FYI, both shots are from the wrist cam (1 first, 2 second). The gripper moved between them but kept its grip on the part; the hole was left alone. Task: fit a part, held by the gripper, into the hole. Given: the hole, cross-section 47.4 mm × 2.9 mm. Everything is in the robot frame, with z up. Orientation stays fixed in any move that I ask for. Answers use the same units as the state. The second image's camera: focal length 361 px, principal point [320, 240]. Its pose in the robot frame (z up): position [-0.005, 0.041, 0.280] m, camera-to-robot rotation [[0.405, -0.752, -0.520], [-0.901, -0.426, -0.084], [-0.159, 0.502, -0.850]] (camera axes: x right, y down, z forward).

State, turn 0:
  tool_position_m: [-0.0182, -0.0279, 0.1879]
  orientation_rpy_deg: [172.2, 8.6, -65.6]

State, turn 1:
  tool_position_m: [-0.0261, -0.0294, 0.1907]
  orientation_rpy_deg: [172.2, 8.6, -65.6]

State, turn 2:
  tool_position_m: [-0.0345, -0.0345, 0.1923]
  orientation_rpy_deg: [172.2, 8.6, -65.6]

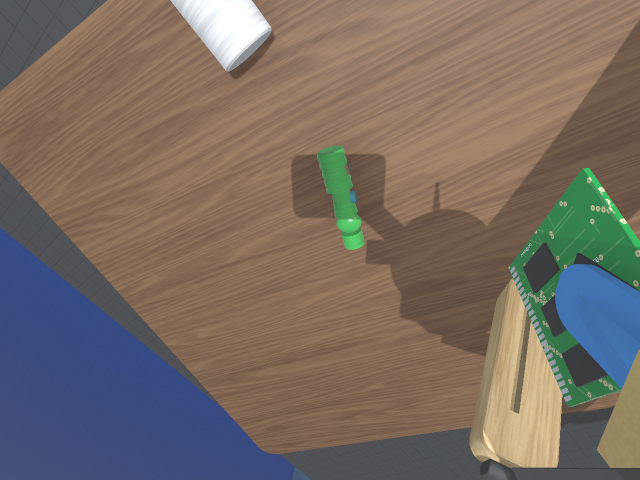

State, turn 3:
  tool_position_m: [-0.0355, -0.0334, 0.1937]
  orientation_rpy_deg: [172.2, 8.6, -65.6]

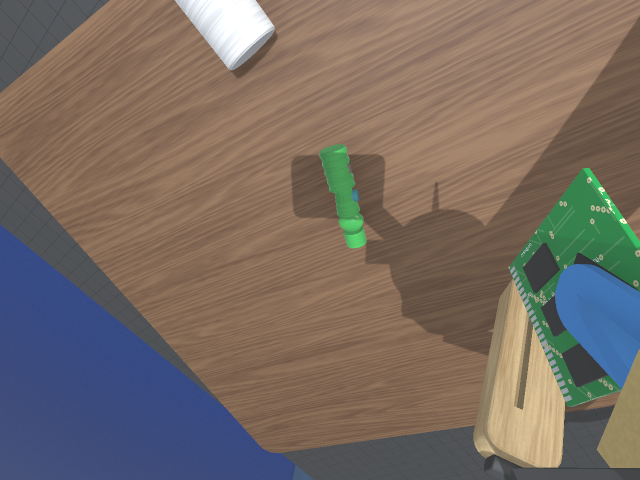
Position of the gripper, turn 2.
[-0.0345, -0.0345, 0.1923]

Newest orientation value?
[172.2, 8.6, -65.6]

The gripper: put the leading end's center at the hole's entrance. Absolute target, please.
[-0.0489, -0.0441, 0.1840]
